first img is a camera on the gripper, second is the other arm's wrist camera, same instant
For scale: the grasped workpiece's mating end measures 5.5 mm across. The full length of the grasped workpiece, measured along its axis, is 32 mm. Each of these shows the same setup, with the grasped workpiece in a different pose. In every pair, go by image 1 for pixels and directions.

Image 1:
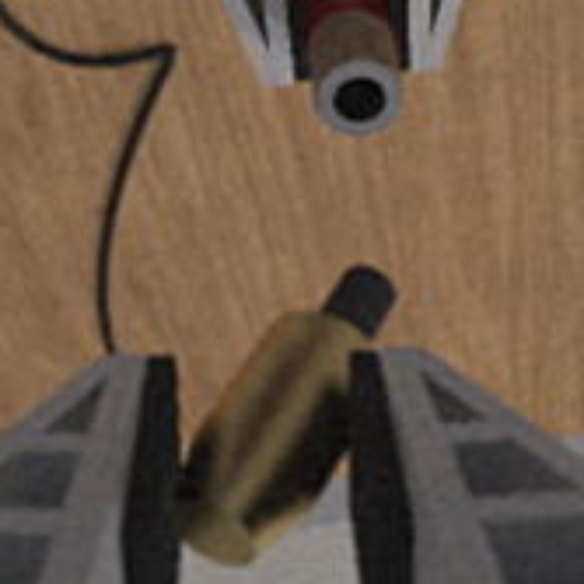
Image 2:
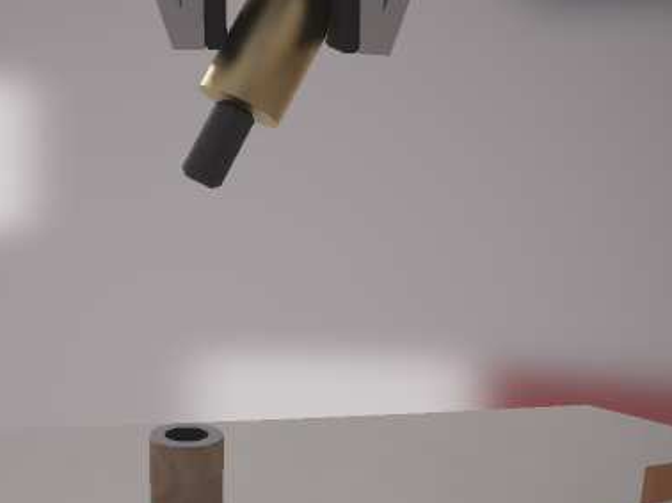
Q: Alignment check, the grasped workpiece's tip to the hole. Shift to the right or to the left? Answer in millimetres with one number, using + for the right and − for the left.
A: +1
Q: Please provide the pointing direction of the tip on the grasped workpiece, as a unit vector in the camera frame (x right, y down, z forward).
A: [0.43, -0.52, 0.73]
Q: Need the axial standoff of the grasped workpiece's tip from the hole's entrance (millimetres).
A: 34

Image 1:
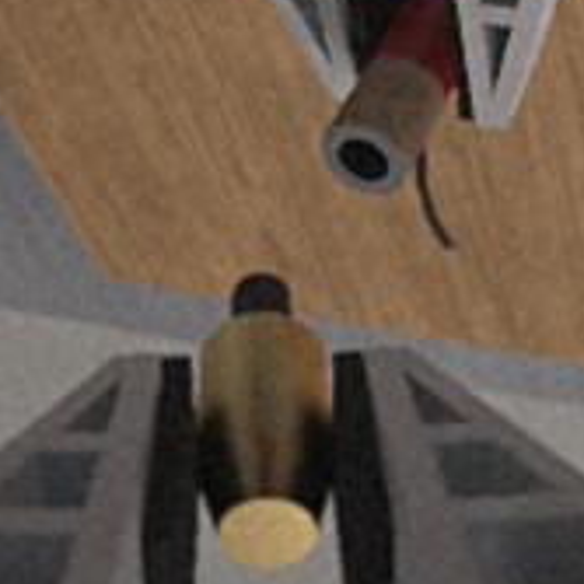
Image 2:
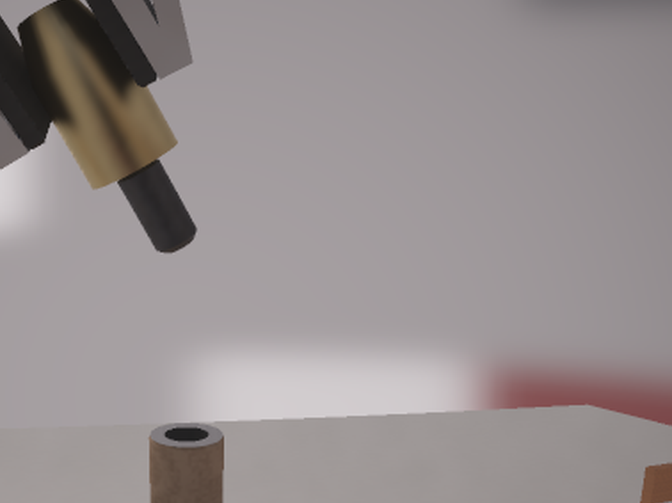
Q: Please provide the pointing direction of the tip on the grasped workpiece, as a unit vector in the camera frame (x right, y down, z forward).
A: [-0.02, -0.47, 0.88]
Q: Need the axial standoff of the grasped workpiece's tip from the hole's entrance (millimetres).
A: 26

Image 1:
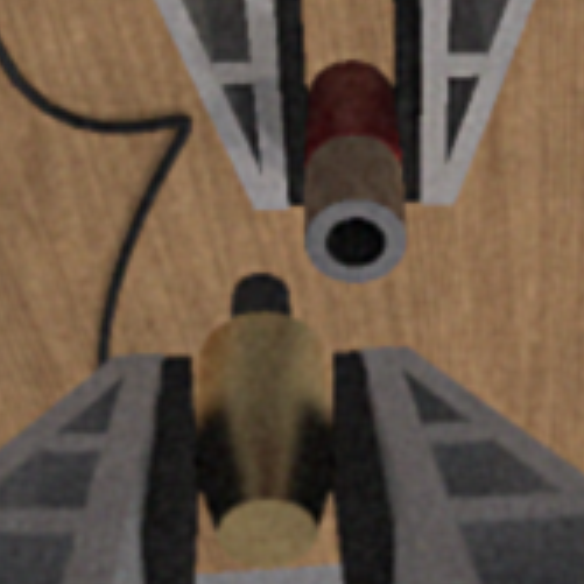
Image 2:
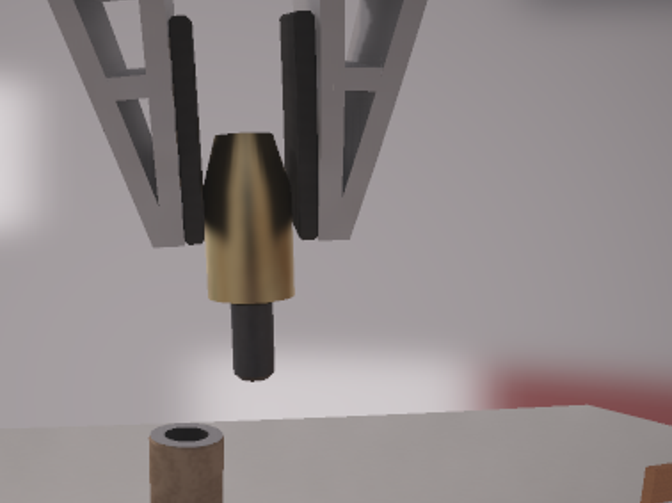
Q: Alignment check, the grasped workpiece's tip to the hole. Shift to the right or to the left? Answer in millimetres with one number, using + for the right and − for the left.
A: +9
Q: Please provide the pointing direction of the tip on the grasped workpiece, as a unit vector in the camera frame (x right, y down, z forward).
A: [-0.02, -0.47, 0.88]
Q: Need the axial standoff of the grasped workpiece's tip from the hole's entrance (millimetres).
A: 8

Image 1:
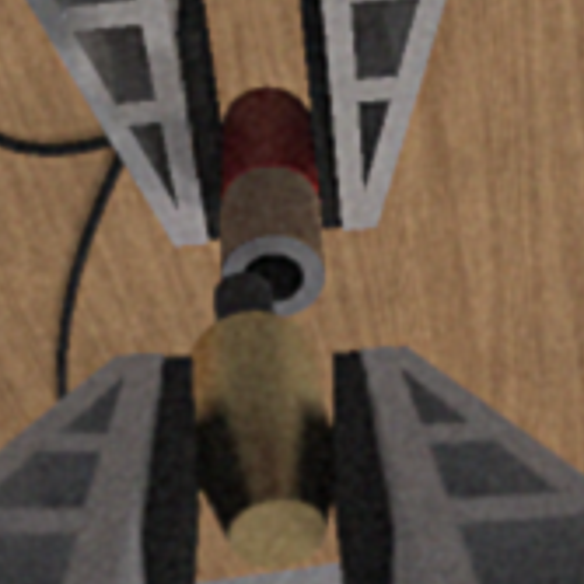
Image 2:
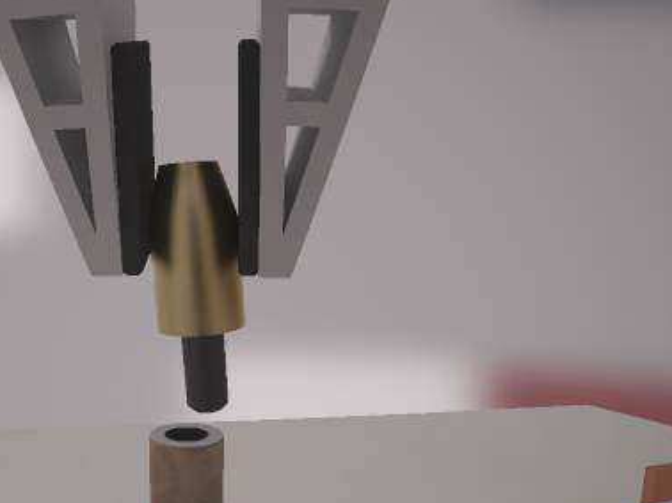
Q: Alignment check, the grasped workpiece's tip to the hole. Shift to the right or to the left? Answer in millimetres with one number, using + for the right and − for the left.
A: +3
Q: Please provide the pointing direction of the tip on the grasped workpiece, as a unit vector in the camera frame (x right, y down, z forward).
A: [-0.10, -0.48, 0.87]
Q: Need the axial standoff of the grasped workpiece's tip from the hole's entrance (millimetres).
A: 4

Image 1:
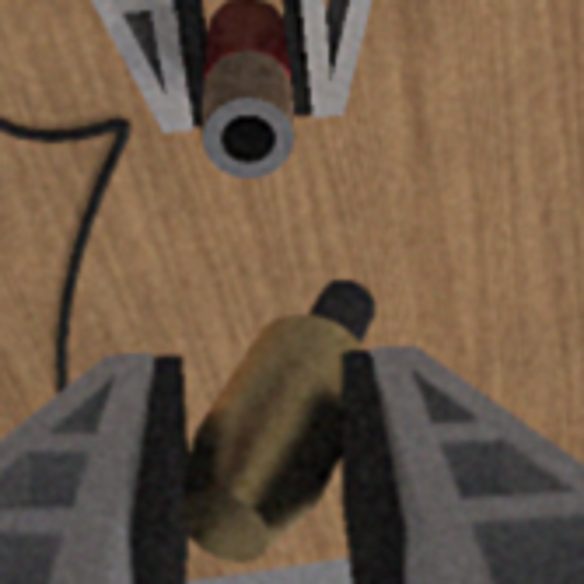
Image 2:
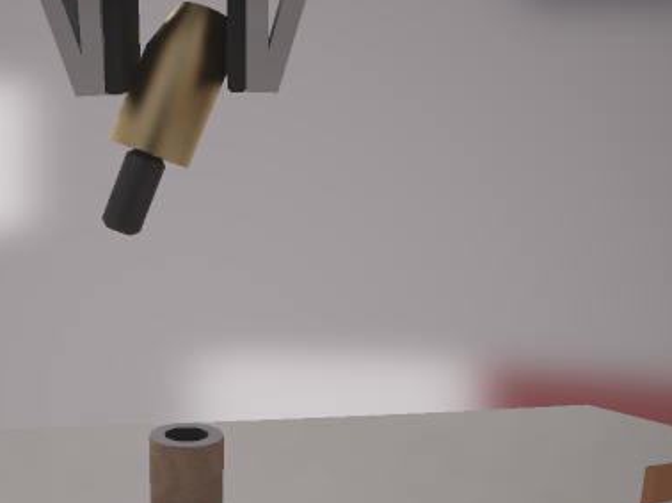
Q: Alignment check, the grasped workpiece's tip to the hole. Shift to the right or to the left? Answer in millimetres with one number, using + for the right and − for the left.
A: -9
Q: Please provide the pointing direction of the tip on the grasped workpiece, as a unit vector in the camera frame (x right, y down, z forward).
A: [0.35, -0.44, 0.83]
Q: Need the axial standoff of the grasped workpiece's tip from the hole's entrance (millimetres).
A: 27

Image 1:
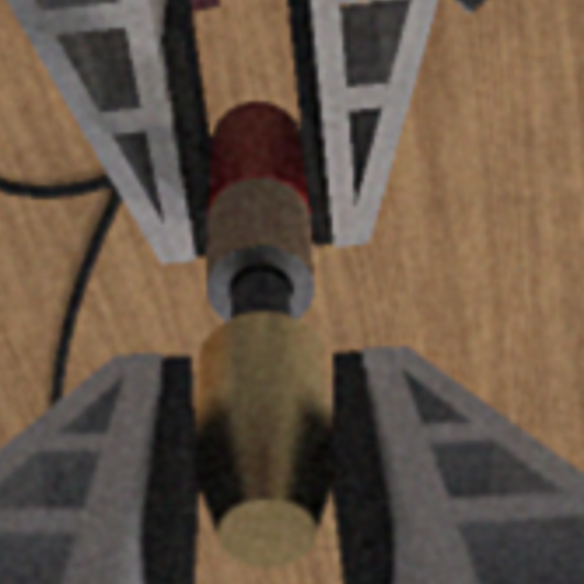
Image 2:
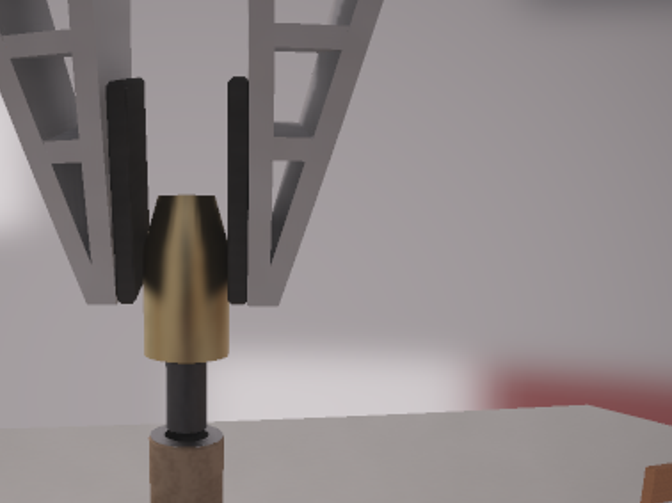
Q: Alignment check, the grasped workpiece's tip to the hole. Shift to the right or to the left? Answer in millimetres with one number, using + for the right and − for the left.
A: 0
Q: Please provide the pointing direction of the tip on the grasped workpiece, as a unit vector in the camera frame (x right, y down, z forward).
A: [-0.02, -0.47, 0.88]
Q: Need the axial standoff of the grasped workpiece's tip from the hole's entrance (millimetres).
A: 0
